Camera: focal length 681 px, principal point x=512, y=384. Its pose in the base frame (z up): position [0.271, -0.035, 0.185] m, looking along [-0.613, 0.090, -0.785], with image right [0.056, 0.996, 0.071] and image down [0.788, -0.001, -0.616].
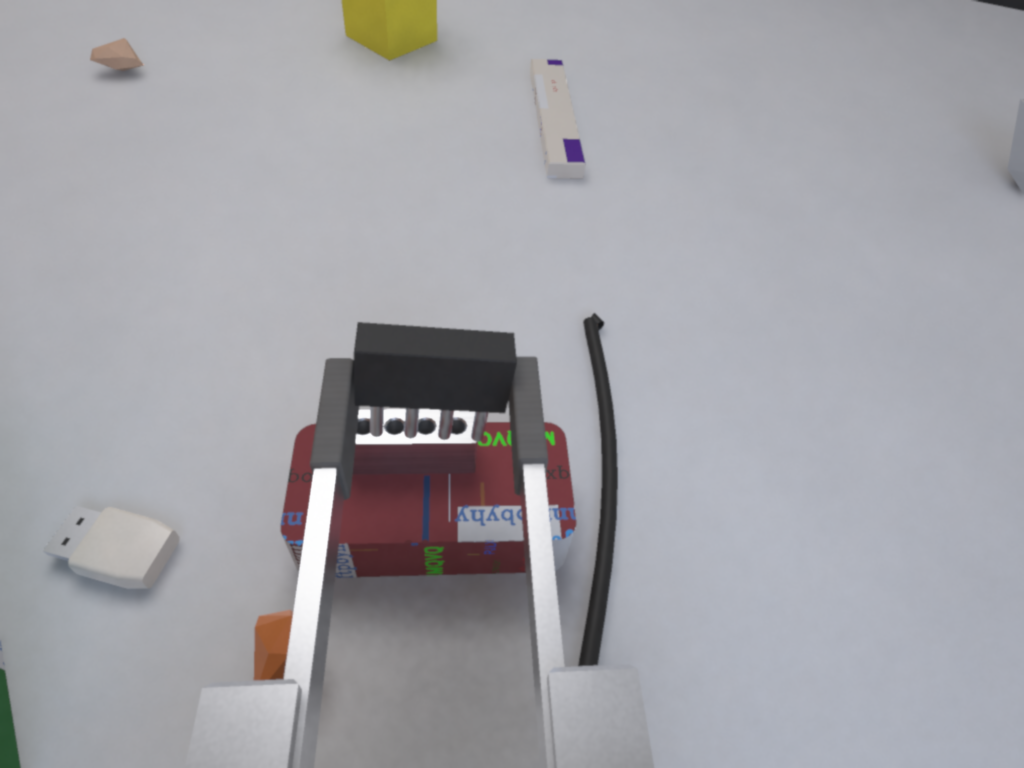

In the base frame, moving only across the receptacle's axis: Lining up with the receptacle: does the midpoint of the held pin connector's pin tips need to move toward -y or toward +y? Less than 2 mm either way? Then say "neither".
-y
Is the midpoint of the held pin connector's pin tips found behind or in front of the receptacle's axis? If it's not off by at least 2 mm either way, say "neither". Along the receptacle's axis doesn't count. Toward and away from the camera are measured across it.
in front
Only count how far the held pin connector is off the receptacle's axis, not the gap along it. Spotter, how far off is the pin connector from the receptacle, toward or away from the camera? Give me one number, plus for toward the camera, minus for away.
+10.1 mm
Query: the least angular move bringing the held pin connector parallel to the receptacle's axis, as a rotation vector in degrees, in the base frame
[5, 4, 0]
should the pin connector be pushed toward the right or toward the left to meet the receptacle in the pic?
toward the left
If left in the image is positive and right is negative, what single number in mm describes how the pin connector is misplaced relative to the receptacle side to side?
-4.1 mm
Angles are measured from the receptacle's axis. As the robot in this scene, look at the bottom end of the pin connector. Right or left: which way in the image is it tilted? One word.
left
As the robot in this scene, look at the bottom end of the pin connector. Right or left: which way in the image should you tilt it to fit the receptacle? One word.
right
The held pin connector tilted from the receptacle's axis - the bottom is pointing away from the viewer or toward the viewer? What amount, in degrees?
4° toward
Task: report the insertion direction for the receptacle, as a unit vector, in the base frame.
[0.00, 0.00, -1.00]
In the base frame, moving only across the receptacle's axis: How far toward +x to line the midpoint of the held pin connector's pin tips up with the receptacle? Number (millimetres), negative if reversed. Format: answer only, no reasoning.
-9.8
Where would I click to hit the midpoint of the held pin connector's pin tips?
x=427, y=434
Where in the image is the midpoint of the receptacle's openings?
x=410, y=426
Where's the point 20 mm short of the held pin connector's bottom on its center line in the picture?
x=433, y=378
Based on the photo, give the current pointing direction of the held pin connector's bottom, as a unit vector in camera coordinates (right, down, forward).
[-0.15, 0.67, 0.73]
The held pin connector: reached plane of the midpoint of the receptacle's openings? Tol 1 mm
no
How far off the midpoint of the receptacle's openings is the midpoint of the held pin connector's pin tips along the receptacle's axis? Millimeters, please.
10.7 mm
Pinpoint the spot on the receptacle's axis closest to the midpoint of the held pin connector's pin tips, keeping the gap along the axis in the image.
x=408, y=401
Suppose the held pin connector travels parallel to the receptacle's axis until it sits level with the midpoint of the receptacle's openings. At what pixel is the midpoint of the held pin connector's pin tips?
x=428, y=457
